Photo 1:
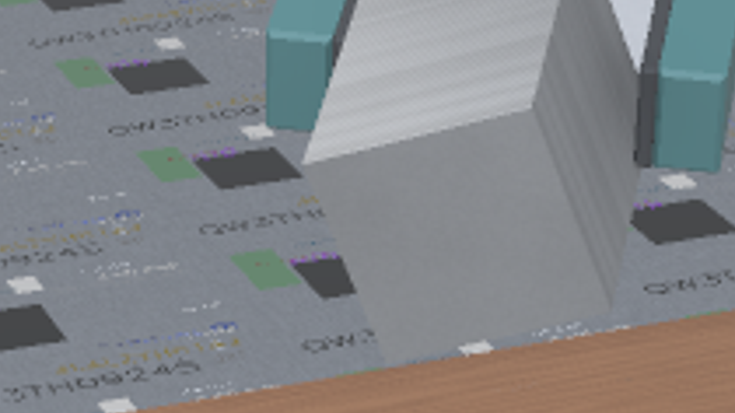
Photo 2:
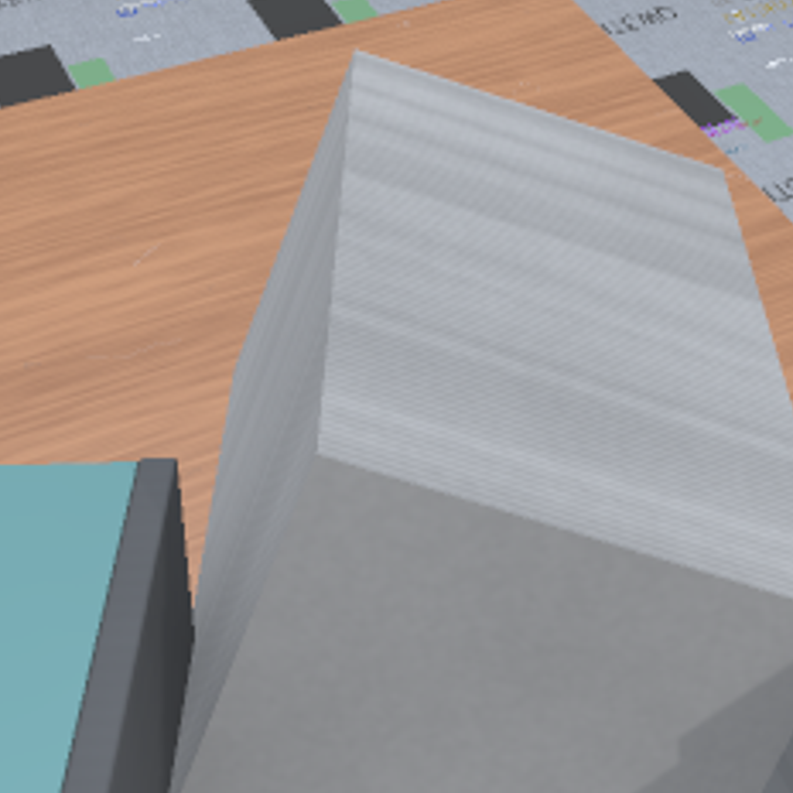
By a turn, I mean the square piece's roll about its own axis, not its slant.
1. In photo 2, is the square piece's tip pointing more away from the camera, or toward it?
away
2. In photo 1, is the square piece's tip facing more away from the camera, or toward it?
toward
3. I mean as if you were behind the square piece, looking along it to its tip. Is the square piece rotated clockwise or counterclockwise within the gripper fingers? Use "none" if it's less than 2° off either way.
clockwise
